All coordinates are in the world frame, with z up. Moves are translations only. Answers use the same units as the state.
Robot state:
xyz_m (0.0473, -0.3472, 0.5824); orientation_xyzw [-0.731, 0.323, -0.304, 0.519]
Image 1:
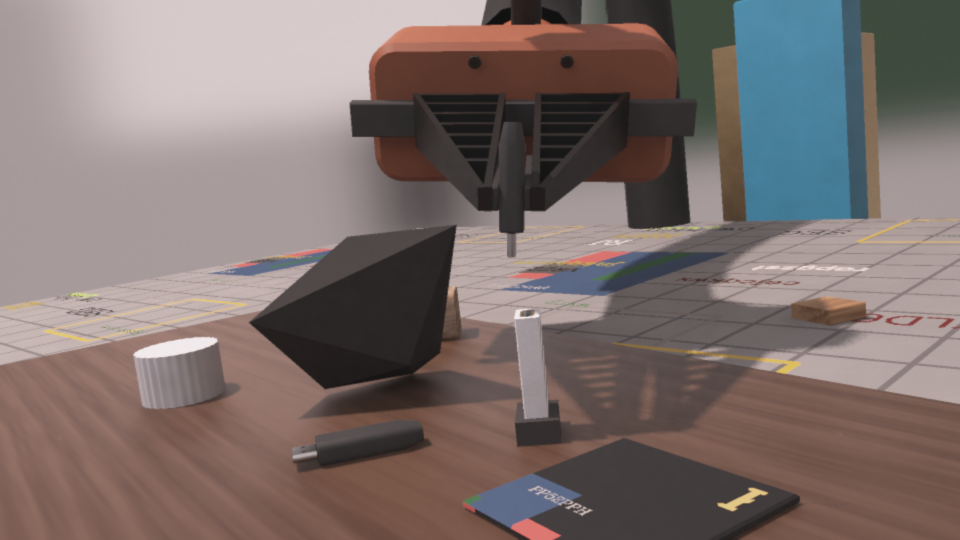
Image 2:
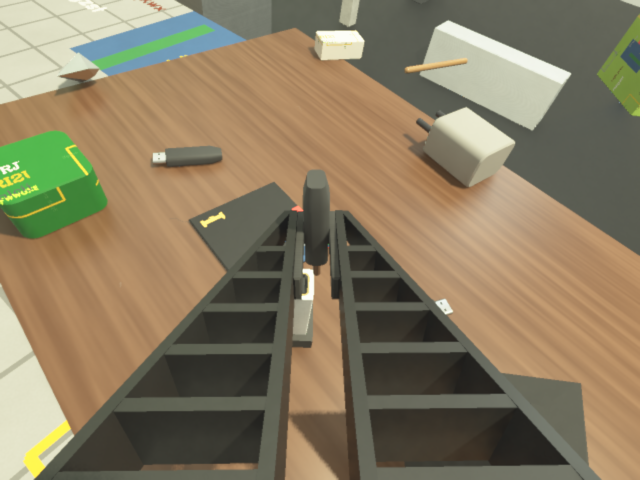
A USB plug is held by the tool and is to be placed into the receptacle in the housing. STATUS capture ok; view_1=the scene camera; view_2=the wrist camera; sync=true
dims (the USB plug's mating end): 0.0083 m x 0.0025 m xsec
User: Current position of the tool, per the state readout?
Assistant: (0.0473, -0.3472, 0.5824)
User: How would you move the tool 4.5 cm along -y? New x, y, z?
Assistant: (0.0473, -0.3922, 0.5824)
